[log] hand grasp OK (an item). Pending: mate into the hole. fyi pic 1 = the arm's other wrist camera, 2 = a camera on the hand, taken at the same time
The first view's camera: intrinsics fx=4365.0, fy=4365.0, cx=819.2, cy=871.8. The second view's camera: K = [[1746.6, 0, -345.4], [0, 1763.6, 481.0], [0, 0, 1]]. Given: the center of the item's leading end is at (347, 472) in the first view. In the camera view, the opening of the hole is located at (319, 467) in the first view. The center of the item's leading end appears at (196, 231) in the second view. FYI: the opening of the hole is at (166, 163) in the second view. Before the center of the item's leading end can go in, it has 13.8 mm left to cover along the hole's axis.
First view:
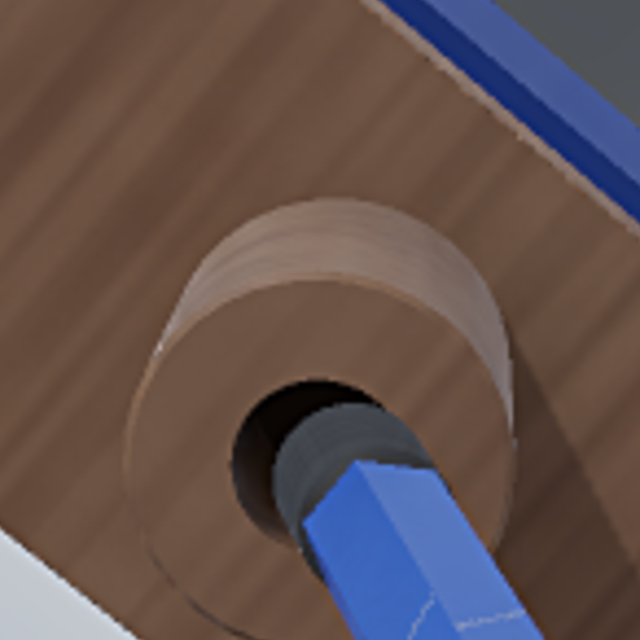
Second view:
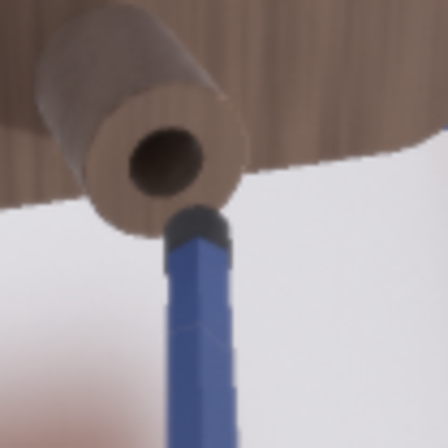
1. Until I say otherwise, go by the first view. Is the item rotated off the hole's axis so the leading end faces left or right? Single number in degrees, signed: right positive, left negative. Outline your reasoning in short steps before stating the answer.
Leading end at (347, 472)
20 mm back along its center line: (429, 613)
If it were straight, that would be at (333, 553)
The difference has a component of 94.3 px right
At about 23.39 px/mm, that's 94.3 / 23.39 = 4.0 mm
Its rear end leans asin(4.0 / 20) = 12° that way, so its leading end points left
So: -12
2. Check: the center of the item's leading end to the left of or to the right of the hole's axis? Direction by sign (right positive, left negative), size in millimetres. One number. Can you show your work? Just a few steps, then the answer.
Leading end at (347, 472), hole at (319, 467)
Gap along the axis ≈ 13.8 mm
Pushed straight in, it lands at (354, 424)
Its miss has a component of 36.4 px right
Scale that way ≈ 20.0 px/mm
Offset = 36.4 / 20.0 = 1.8 mm
So: 1.8
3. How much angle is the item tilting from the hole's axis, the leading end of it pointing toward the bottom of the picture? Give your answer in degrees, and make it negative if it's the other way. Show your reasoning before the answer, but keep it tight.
Leading end at (347, 472)
20 mm back along its center line: (429, 613)
If it were straight, that would be at (333, 553)
The difference has a component of 63.4 px toward the bottom of the picture
At about 22.87 px/mm, that's 63.4 / 22.87 = 2.8 mm
Its rear end leans asin(2.8 / 20) = 8° that way, so its leading end points toward the top of the picture
So: -8
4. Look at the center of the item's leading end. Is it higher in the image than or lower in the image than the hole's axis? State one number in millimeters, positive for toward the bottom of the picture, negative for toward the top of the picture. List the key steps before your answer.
Leading end at (347, 472), hole at (319, 467)
Gap along the axis ≈ 13.8 mm
Pushed straight in, it lands at (354, 424)
Its miss has a component of 42.3 px toward the top of the picture
Scale that way ≈ 19.71 px/mm
Offset = 42.3 / 19.71 = 2.1 mm
So: -2.1
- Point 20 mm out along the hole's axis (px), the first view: (304, 542)
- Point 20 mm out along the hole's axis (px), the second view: (211, 230)
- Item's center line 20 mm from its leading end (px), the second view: (198, 317)
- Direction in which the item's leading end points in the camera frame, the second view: [0.24, -0.56, 0.80]
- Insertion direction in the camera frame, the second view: [0.00, -0.52, 0.86]
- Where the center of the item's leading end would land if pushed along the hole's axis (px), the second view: (166, 185)
